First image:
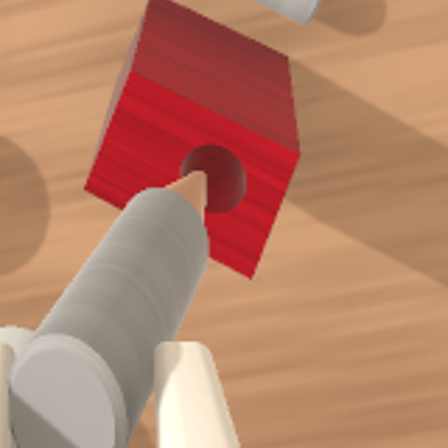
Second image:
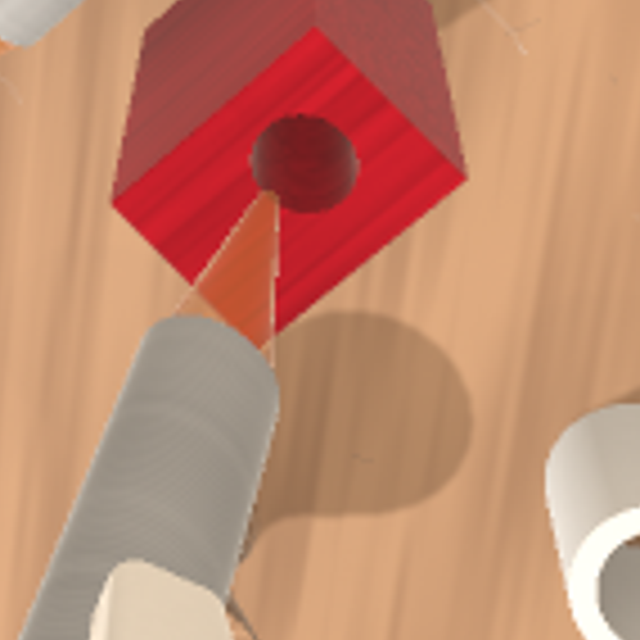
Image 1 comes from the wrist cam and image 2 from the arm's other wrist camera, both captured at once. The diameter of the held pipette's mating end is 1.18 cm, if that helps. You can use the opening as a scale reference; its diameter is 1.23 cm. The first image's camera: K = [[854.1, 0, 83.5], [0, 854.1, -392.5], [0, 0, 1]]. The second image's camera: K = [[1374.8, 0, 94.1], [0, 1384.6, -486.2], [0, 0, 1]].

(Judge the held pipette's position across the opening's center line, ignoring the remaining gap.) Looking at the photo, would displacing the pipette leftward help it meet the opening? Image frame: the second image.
No

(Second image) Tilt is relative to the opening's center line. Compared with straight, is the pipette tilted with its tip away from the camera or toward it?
It's tilted with its tip toward the camera.

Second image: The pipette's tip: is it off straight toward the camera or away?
Toward, by 5°.

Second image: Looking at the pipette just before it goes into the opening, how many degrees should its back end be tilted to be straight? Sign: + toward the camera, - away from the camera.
+5°

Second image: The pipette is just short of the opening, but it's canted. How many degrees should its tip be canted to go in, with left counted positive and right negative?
+13°

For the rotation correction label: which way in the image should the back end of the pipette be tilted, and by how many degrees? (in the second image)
Right, 13°
